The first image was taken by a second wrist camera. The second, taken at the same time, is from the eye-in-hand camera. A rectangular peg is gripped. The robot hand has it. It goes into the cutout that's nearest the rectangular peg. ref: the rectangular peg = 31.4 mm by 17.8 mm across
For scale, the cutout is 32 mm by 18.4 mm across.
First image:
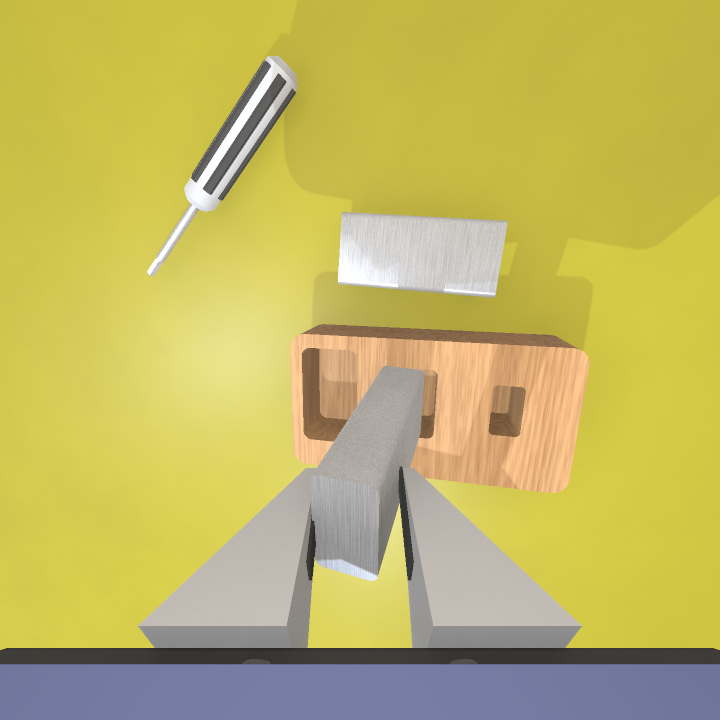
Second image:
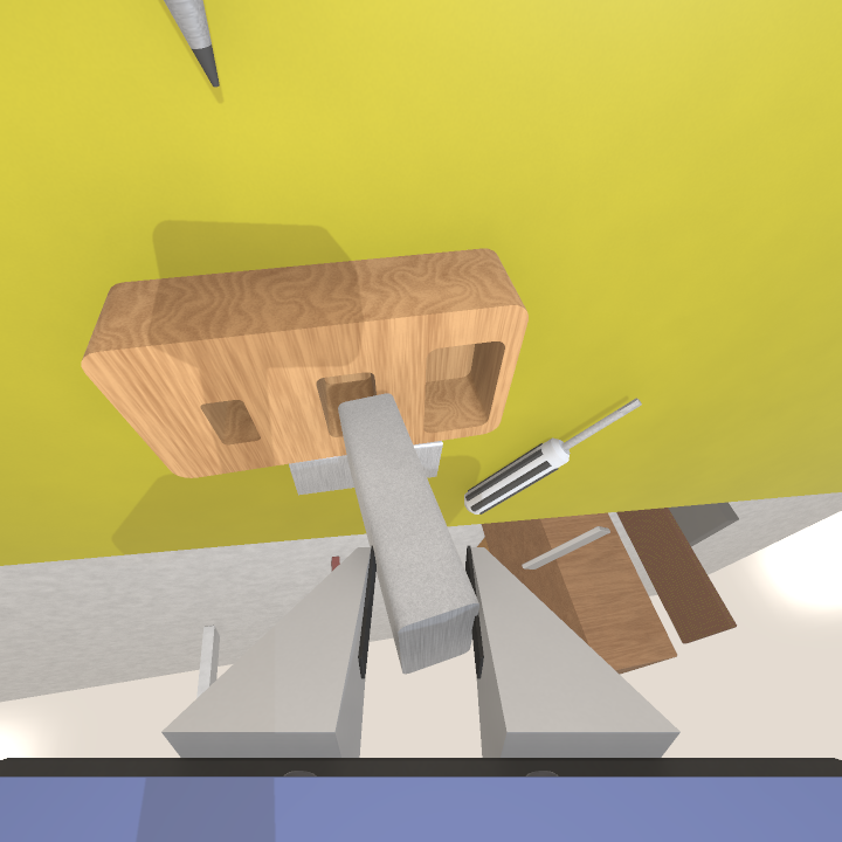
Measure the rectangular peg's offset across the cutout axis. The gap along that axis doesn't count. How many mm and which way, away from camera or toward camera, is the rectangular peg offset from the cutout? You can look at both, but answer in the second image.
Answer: 4 mm away from the camera.
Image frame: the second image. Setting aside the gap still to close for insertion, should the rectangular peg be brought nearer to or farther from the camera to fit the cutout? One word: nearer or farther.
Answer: nearer
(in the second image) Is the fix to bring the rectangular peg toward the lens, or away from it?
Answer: Toward the lens, 4 mm.
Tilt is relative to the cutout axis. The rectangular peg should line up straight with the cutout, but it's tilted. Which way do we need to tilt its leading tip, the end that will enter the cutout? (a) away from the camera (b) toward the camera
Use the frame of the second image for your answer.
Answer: b
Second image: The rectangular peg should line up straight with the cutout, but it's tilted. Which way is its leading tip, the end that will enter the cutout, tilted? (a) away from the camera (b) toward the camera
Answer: a
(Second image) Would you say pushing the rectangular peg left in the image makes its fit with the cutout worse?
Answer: No
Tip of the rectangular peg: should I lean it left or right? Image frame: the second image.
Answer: Right.
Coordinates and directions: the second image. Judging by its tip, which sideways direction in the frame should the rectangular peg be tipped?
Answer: Right
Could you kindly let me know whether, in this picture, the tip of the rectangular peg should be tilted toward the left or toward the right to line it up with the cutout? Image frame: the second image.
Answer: The tip should be tilted toward the right.
